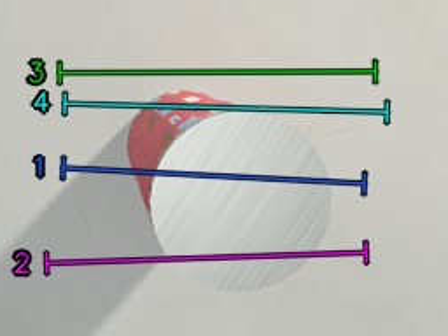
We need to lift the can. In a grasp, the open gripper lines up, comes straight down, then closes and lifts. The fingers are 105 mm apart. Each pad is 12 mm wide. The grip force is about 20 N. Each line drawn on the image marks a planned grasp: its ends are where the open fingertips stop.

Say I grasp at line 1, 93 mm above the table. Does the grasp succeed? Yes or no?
Yes
